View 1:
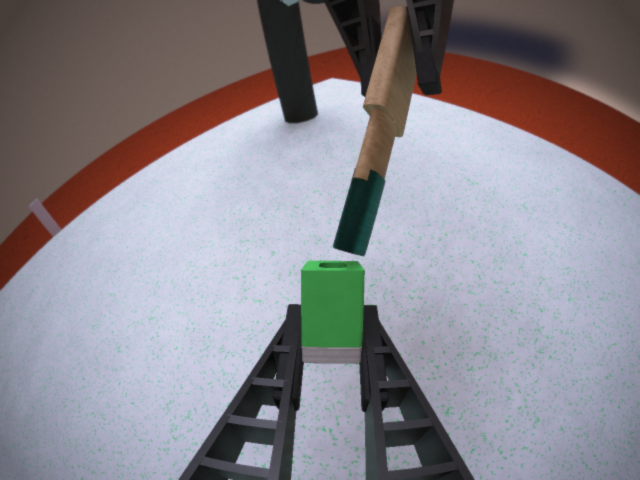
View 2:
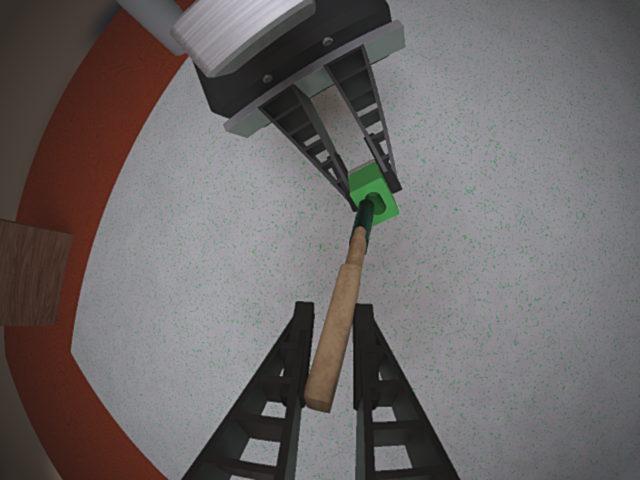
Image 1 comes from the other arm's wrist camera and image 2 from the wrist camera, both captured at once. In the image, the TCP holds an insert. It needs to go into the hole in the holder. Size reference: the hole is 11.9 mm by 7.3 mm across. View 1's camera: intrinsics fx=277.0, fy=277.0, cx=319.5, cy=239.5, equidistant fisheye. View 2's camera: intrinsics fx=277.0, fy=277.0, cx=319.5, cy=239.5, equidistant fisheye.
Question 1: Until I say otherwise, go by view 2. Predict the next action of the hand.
Swing the insert's back end 15 deg to the right and 6 deg toward the viewer, pivoting on its tip. Twist it 31 deg anticlockwise, as seen from its back end. Shift the insert 4.4 mm to the right. Then push it straight in.
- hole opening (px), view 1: [332, 265]
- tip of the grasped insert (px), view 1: [348, 252]
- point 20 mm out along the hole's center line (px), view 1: [333, 189]
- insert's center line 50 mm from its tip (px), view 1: [393, 86]
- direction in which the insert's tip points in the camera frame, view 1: [-0.28, 0.96, 0.02]
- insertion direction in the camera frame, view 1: [0.00, 1.00, 0.04]
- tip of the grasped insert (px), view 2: [366, 209]
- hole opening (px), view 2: [375, 203]
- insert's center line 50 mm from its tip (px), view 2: [341, 316]
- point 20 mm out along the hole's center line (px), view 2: [382, 230]
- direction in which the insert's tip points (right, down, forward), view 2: [0.26, -0.70, 0.67]
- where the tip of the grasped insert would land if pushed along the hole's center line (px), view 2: [365, 205]
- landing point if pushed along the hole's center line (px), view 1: [348, 265]

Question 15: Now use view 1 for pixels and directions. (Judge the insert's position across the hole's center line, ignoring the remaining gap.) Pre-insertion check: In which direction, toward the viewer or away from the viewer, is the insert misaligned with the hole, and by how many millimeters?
Toward the viewer, 1.3 mm
